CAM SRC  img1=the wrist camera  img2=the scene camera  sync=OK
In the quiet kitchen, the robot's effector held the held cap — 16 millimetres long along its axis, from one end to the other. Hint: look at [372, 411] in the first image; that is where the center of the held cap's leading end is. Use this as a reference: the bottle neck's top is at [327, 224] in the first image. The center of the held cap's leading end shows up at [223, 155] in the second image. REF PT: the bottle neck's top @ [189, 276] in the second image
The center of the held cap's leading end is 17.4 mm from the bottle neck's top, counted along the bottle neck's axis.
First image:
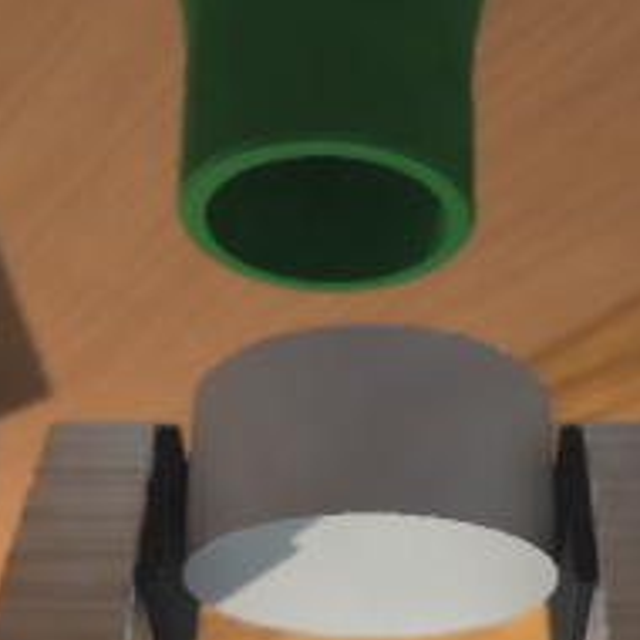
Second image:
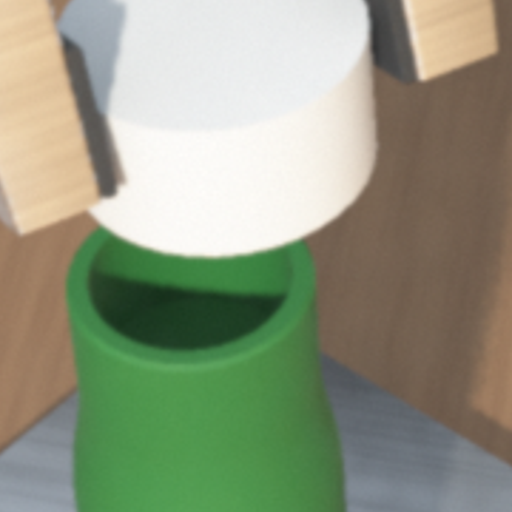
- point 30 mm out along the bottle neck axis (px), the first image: [321, 540]
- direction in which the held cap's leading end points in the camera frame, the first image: [0.00, -0.94, 0.34]
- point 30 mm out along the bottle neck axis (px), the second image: [169, 65]
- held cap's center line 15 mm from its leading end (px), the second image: [211, 40]
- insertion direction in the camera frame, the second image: [0.08, 0.69, 0.72]
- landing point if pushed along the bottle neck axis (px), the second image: [233, 274]
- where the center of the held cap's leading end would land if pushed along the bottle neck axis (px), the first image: [373, 236]
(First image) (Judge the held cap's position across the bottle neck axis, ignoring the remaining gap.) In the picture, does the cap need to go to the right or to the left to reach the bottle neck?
It needs to go to the left.
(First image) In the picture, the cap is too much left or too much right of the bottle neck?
Too much right
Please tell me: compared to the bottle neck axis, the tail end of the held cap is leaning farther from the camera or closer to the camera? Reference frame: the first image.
closer
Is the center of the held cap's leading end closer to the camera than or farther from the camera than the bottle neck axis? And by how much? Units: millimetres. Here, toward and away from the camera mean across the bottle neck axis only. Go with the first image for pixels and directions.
farther, 2 mm
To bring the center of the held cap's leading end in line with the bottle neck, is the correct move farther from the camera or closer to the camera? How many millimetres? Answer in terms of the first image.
closer, 2 mm
